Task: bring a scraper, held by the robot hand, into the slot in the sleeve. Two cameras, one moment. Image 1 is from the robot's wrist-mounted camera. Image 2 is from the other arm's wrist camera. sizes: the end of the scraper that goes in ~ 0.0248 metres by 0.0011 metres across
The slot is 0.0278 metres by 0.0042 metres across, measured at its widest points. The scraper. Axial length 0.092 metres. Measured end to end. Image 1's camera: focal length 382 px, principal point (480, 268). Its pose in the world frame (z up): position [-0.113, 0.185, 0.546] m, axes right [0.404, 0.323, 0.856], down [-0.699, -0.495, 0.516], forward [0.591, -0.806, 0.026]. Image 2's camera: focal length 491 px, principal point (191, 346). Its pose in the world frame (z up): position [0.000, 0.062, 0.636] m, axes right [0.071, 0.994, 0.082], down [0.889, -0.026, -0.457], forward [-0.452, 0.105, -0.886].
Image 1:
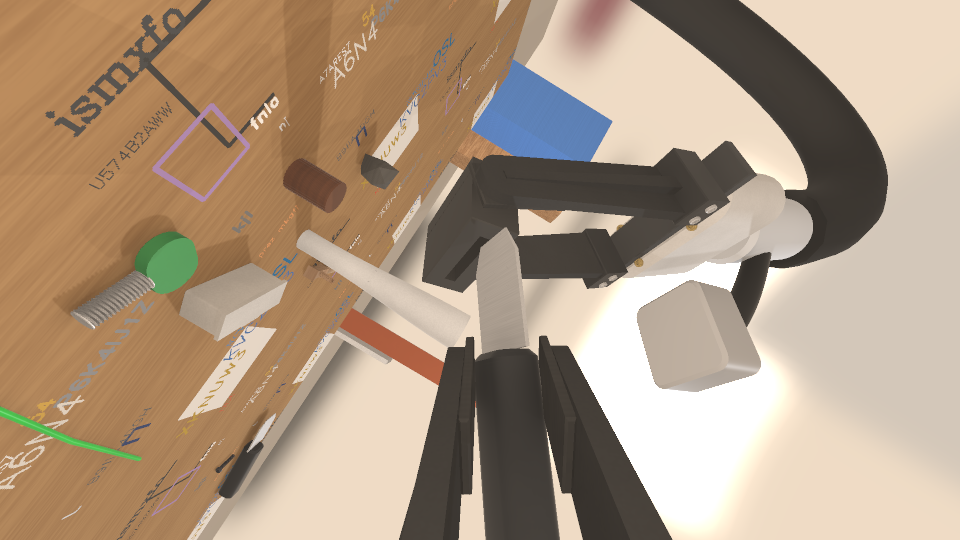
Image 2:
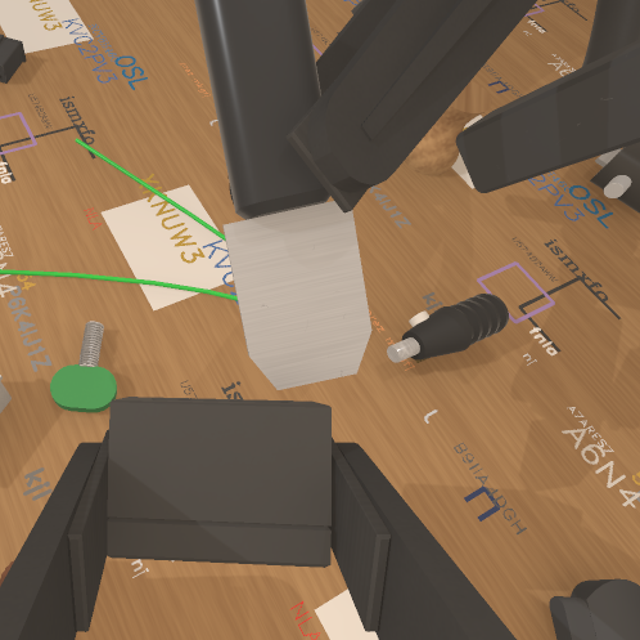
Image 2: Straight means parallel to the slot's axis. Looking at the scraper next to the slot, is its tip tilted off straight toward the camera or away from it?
Its tip is tilted off away from the camera.
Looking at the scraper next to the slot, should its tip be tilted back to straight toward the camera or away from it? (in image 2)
Its tip should be tilted back toward the camera.
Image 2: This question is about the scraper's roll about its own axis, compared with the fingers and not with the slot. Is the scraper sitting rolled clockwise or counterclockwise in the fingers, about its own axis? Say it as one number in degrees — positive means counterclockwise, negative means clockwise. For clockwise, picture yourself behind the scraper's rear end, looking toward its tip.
-27
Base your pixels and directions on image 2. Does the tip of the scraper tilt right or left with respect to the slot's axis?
right
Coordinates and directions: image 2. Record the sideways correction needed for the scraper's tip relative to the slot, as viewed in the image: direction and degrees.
Left, 11°
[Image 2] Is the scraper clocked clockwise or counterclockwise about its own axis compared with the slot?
counterclockwise
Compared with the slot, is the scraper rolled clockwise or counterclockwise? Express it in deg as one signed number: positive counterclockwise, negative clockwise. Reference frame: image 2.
3
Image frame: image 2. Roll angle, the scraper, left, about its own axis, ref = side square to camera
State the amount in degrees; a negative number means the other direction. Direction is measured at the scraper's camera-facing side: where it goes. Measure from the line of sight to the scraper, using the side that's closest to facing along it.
-13
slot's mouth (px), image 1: (466, 260)
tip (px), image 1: (492, 238)
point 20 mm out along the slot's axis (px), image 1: (464, 311)
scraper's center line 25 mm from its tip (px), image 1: (500, 319)
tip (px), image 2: (316, 381)
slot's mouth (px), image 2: (219, 400)
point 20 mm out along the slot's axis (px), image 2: (221, 302)
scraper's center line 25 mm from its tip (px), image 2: (294, 258)
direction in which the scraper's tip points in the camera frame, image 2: [0.21, 0.97, 0.14]
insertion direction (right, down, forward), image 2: [-0.02, 1.00, -0.06]
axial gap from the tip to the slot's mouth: 4.2 mm
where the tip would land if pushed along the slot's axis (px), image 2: (316, 402)
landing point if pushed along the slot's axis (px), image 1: (492, 227)
